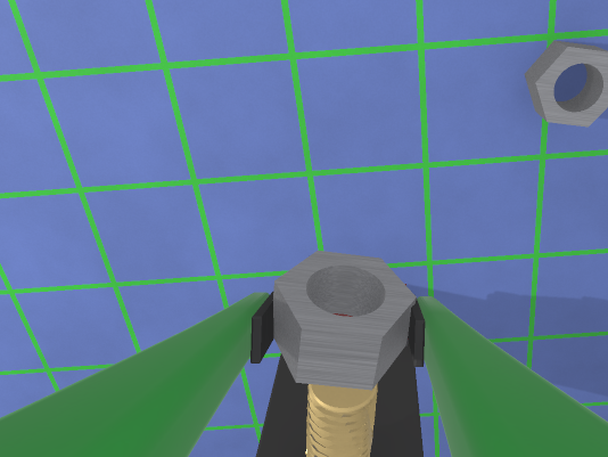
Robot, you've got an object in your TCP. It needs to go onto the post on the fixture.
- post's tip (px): [343, 380]
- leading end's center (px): [338, 339]
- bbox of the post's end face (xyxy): [310, 356, 375, 407]
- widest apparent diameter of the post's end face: 64 px
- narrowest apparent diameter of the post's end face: 51 px
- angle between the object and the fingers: 66°
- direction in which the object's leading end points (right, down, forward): [-0.15, 0.91, 0.40]
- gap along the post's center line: 13.3 mm
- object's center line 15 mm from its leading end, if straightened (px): [341, 294]
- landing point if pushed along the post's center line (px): [336, 375]

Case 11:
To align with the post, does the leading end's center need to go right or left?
right

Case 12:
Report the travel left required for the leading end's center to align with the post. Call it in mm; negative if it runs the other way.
-2.0

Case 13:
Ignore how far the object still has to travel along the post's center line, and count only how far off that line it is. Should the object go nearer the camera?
Yes

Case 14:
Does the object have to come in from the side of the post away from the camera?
Yes

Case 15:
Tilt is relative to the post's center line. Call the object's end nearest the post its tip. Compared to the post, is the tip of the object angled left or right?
Left.

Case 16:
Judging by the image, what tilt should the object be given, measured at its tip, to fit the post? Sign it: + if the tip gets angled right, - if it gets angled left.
4°
